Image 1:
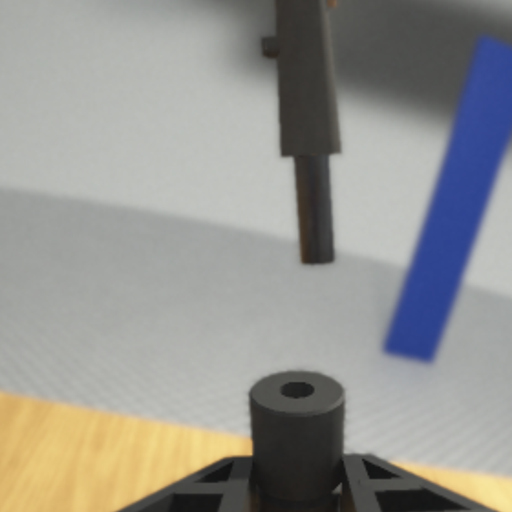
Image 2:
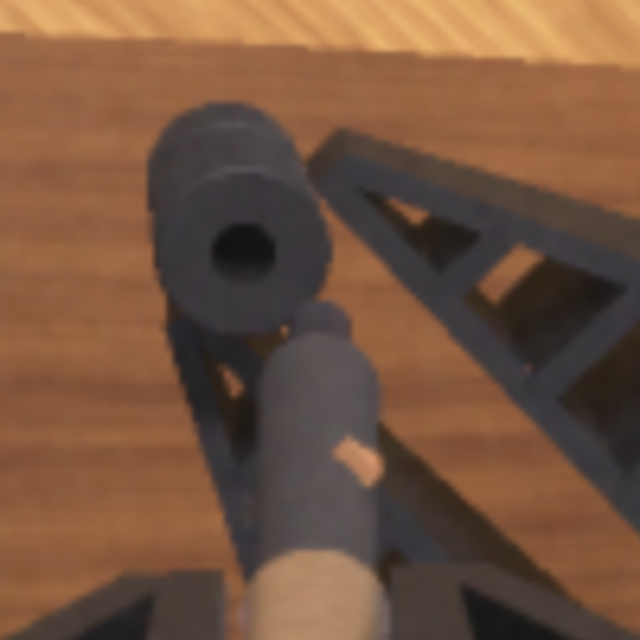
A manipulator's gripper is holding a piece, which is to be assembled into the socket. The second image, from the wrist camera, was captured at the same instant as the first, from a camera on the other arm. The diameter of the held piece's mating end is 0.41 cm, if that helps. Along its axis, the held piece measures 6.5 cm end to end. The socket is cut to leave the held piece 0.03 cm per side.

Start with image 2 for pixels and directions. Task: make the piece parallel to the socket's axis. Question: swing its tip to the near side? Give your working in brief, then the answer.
Tip at (320, 330)
30 mm back along its center line: (317, 508)
If it were straight, that would be at (386, 524)
The difference has a component of 34.0 px to the near side
At about 18.84 px/mm, that's 34.0 / 18.84 = 1.8 mm
Its rear end leans asin(1.8 / 30) = 3° that way, so its tip points to the far side
Answer: yes

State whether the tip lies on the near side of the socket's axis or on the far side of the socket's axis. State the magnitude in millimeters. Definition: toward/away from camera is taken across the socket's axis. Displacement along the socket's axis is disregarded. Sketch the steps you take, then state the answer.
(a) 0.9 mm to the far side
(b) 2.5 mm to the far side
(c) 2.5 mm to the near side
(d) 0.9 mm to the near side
Image 2: tip at (320, 330), socket at (243, 254)
Image 1: tip at (317, 262), socket at (296, 389)
Let g be the gap along the axis, d the offset away from image 2's camera, and s the offset to the right in image 2
s ≈ 3.4 mm
In image 2 it looks 5.8 mm out along the axis: 0.29 g + 0.96 d - 0.04 s = 5.8
In image 1 it looks 14.3 mm out along the axis: 0.89 g - 0.41 d - 0.22 s = 14.3
Solving: g = 17.3 mm, d = 0.9 mm
Answer: a

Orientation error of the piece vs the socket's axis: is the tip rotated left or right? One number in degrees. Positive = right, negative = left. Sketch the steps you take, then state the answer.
Tip at (320, 330)
30 mm back along its center line: (317, 508)
If it were straight, that would be at (386, 524)
The difference has a component of 61.8 px left
At about 20.72 px/mm, that's 61.8 / 20.72 = 3.0 mm
Its rear end leans asin(3.0 / 30) = 6° that way, so its tip points right
Answer: 6
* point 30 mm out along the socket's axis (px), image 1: (294, 150)
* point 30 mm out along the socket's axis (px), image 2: (281, 402)
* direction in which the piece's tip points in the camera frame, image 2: [-0.03, -0.31, 0.95]
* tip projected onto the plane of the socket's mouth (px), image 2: (293, 253)
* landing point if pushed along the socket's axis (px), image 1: (317, 398)
